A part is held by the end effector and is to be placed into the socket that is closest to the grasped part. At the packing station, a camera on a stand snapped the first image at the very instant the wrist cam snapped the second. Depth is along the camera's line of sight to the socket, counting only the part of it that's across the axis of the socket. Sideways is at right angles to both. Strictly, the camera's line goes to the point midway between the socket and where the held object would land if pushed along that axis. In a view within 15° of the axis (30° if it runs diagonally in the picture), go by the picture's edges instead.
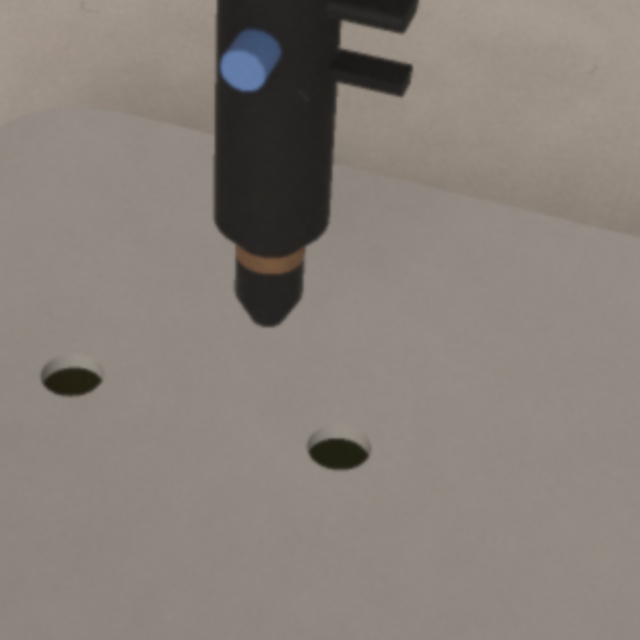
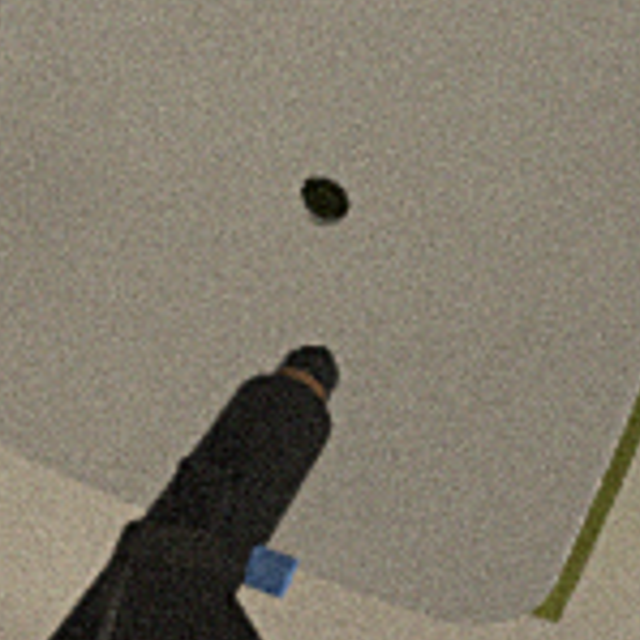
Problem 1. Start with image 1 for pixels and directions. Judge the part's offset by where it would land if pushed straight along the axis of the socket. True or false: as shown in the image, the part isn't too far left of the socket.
False
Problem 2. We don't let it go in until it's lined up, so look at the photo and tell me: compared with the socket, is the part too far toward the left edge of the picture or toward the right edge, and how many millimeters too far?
Toward the left edge, 8.0 mm
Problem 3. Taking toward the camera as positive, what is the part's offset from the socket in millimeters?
6.9 mm
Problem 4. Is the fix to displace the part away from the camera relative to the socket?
Yes
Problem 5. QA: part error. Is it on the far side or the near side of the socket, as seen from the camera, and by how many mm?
Near side, 6.9 mm
